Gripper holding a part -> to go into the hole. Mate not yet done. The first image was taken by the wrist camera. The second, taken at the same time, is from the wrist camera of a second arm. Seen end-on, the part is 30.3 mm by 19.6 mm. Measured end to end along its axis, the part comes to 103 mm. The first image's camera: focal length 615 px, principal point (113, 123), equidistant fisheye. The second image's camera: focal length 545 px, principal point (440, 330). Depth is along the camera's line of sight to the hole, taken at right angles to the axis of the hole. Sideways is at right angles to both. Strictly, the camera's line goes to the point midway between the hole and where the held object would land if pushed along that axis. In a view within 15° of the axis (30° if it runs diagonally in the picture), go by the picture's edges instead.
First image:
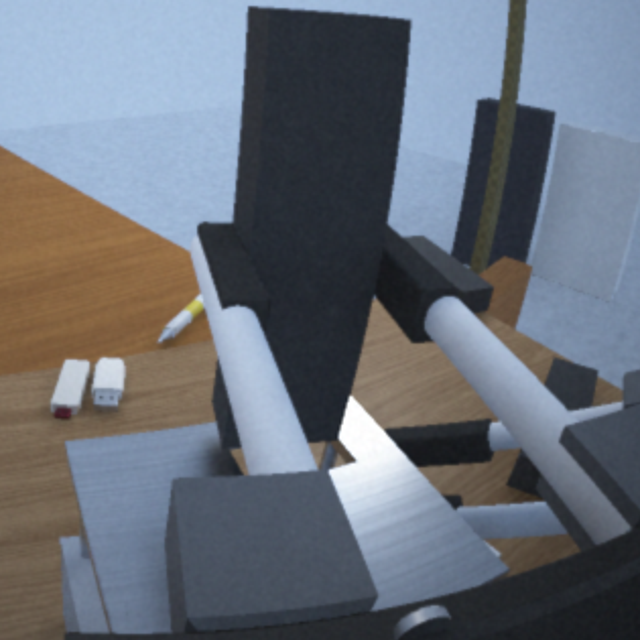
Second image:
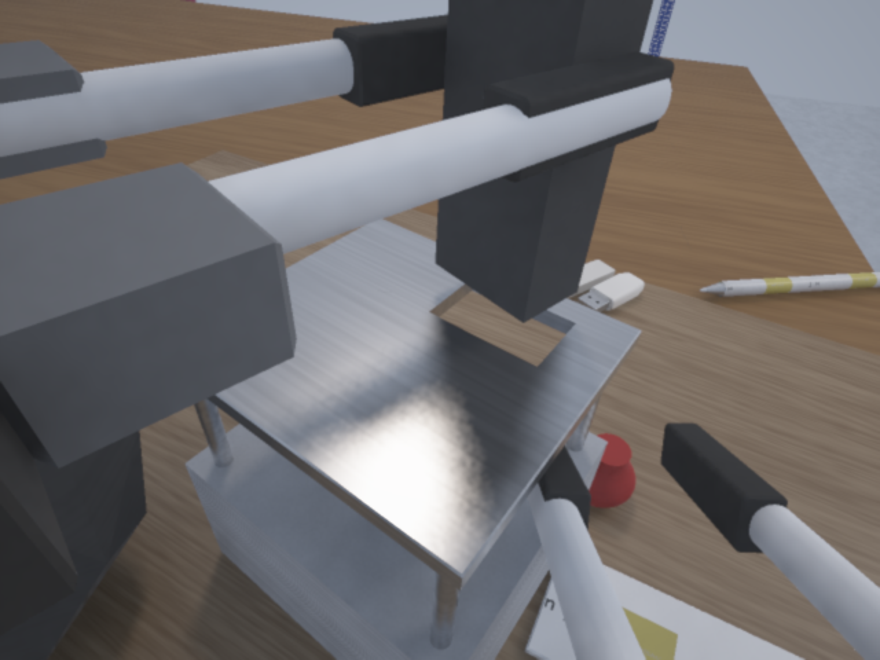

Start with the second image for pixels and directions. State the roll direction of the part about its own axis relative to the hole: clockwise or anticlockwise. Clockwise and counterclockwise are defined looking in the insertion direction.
Clockwise
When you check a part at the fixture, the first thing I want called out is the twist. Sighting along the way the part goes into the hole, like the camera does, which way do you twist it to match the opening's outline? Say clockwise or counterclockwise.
counterclockwise
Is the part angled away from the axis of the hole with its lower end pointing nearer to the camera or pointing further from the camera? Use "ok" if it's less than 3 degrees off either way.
ok
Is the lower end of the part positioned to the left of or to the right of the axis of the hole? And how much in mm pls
Left, 1.0 mm
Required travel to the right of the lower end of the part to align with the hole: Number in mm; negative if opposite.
1.0
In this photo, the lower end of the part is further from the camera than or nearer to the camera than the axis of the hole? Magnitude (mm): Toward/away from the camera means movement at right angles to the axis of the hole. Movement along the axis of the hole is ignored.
Further, 6.8 mm
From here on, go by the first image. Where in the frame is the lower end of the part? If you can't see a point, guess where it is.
(273, 421)
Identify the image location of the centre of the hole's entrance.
(291, 451)
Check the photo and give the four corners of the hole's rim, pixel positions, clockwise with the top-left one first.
(224, 439), (323, 418), (358, 461), (252, 489)
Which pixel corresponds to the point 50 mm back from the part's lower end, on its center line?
(303, 249)
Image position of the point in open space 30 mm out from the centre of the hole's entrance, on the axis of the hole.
(311, 360)
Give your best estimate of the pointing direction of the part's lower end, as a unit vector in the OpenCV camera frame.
[-0.03, 0.98, 0.21]
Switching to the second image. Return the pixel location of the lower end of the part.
(504, 277)
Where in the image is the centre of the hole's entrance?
(502, 317)
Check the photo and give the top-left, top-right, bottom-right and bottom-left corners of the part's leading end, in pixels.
(434, 263), (489, 239), (577, 291), (523, 323)
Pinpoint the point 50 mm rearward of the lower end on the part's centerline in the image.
(537, 59)
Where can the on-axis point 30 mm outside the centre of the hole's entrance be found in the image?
(519, 207)
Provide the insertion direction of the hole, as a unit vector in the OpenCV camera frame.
[-0.05, 0.76, 0.64]
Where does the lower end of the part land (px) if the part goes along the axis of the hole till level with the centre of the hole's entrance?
(500, 300)
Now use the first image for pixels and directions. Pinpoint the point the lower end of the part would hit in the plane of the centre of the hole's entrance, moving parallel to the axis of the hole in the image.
(269, 441)
